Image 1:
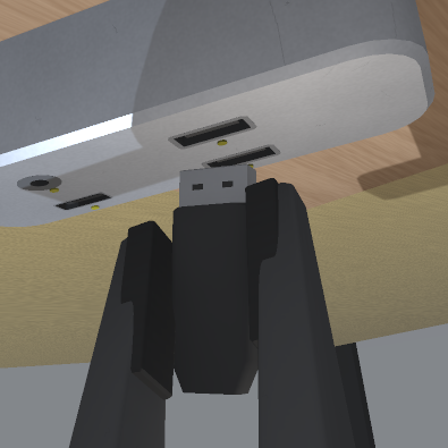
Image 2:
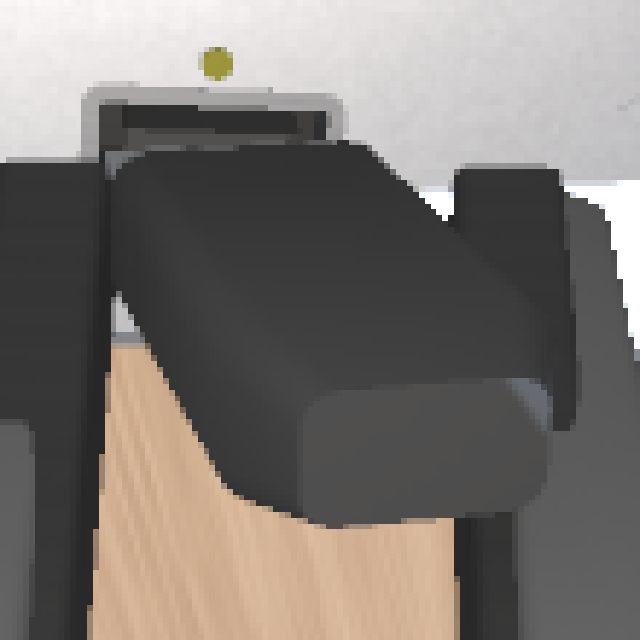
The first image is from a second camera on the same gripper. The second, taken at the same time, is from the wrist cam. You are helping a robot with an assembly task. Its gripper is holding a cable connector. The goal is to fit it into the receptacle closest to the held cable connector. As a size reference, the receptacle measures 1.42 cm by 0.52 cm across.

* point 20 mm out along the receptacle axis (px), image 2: (227, 253)
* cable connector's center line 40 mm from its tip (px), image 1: (215, 384)
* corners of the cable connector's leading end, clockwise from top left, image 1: (179, 170), (247, 163), (256, 169), (190, 176)
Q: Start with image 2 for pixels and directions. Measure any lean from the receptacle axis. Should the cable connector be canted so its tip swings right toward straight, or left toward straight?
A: Right
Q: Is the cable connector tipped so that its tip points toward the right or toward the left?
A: Its tip points toward the left.
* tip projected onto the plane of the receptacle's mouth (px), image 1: (212, 133)
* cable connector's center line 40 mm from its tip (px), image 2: (415, 439)
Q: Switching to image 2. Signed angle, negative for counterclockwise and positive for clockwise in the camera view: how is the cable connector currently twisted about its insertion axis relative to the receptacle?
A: -3°
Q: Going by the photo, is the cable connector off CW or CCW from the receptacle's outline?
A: It's off 3° CCW.
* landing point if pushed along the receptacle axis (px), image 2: (212, 146)
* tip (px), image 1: (217, 170)
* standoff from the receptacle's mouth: 7.5 mm
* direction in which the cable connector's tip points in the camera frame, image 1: [0.01, -0.99, 0.13]
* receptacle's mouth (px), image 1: (212, 133)
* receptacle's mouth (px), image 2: (212, 146)
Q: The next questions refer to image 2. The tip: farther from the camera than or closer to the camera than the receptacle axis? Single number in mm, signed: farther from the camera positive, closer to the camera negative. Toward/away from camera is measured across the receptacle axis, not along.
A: 0.0
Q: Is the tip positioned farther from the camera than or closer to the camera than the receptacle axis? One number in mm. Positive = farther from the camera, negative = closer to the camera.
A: 0.0
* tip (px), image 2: (217, 183)
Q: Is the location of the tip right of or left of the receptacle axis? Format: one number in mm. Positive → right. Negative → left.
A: 0.0
